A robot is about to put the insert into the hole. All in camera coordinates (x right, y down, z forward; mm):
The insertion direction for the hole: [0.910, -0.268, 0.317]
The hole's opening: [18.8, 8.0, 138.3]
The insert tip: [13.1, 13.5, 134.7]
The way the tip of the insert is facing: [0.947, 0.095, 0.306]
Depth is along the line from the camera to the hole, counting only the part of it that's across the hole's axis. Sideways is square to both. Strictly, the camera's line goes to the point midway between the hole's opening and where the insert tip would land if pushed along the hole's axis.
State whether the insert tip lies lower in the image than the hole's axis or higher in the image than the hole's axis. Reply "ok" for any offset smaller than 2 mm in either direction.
lower
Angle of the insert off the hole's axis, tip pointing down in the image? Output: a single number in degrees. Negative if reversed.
21
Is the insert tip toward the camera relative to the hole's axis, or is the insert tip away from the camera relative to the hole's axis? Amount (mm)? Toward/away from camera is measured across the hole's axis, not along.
0.8 mm toward
